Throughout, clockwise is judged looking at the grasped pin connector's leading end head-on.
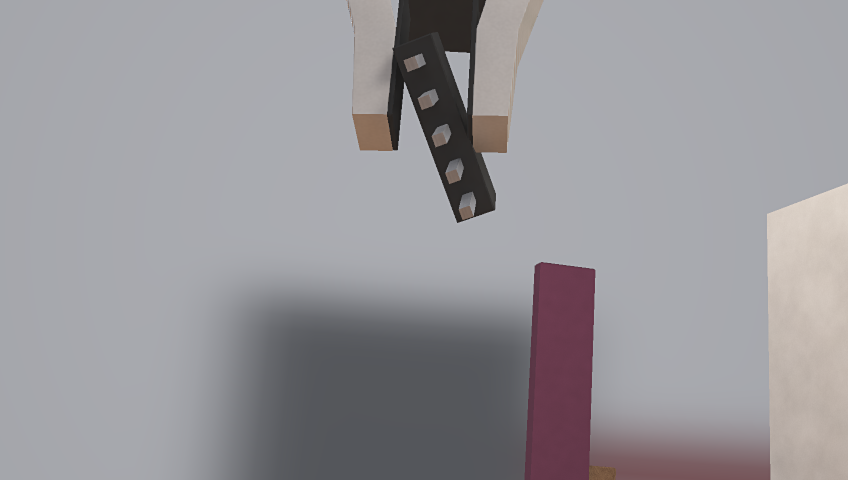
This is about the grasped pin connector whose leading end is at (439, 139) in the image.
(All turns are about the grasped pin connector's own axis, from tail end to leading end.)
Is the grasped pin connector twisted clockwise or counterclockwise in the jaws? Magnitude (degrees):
Counterclockwise, 21°

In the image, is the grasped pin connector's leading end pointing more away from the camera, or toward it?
Toward

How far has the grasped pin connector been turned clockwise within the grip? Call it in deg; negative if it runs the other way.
-21
